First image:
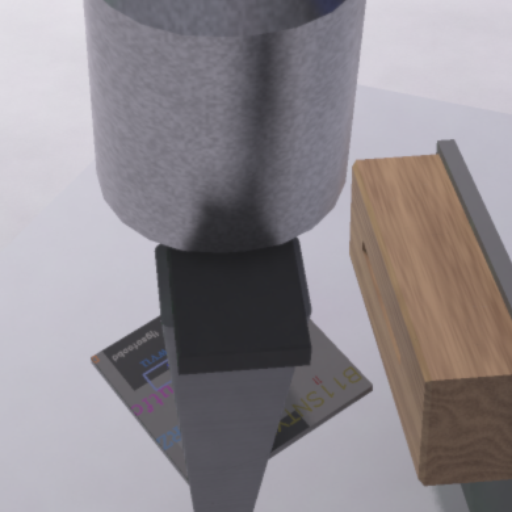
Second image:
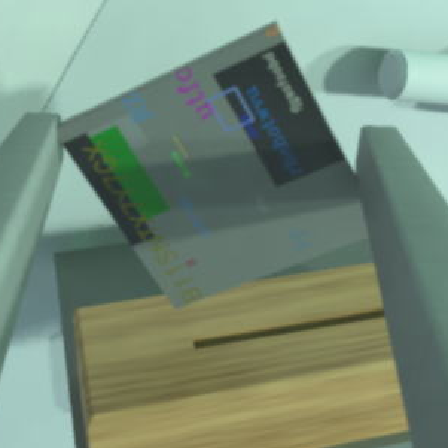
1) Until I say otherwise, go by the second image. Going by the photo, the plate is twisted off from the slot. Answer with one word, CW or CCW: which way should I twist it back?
CCW
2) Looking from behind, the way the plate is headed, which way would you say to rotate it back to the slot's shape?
Counterclockwise.
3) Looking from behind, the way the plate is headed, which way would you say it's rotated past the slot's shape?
Clockwise.
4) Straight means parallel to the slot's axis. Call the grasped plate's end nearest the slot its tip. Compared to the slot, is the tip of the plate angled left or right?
Right.
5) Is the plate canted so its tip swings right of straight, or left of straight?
Right
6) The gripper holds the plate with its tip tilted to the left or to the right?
The tip is tilted to the right.
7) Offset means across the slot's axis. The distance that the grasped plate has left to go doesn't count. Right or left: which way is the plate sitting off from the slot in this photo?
left
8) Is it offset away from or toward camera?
Toward
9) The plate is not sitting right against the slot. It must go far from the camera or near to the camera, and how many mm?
Far from the camera, by 3 mm.
